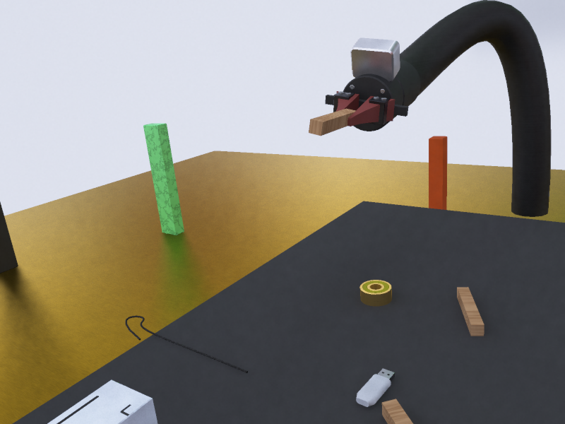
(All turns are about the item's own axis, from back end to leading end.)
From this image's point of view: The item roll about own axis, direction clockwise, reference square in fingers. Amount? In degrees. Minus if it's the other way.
3

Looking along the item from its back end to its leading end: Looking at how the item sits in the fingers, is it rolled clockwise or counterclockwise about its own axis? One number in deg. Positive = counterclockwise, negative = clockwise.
3

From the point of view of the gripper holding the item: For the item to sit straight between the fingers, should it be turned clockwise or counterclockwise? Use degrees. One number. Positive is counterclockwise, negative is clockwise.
-3
